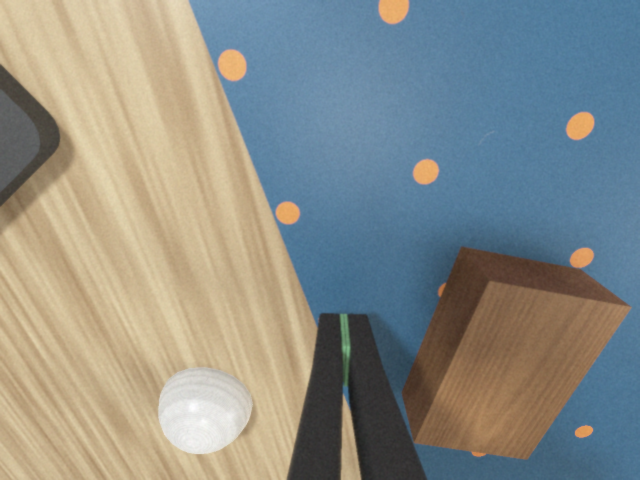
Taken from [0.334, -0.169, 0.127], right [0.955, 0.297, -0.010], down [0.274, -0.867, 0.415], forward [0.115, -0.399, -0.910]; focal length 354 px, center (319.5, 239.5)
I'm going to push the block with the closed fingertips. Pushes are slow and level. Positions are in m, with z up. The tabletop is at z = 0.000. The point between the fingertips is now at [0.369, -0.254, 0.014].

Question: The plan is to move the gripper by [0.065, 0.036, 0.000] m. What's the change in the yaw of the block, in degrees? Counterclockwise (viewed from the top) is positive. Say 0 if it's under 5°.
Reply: -40
